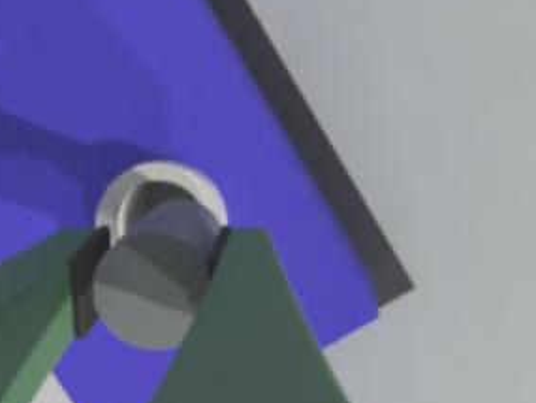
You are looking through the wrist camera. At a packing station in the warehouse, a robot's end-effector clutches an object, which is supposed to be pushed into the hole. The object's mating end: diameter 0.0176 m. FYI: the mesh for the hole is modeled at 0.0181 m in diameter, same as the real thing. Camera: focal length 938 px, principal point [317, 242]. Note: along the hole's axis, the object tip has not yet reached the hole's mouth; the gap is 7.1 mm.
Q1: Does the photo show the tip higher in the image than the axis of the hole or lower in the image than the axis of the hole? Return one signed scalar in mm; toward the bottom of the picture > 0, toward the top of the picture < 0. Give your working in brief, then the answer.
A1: Tip at [183, 238], hole at [159, 226]
Gap along the axis ≈ 7.1 mm
Pushed straight in, it lands at [188, 232]
Its miss has a component of 5.2 px toward the bottom of the picture
Scale that way ≈ 5.14 px/mm
Offset = 5.2 / 5.14 = 1.0 mm
So: 1.0
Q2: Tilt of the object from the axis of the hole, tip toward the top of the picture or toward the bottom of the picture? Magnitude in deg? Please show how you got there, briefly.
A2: Tip at [183, 238]
30 mm back along its center line: [156, 287]
If it were straight, that would be at [154, 275]
The difference has a component of 12.9 px toward the bottom of the picture
At about 6.35 px/mm, that's 12.9 / 6.35 = 2.0 mm
Its back end leans asin(2.0 / 30) = 4° that way, so its tip points toward the top of the picture
So: 4° up
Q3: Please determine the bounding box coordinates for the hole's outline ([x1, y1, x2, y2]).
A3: [112, 180, 206, 272]
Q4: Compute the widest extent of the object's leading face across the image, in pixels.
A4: 82
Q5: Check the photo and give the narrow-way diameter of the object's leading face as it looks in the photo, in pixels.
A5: 78
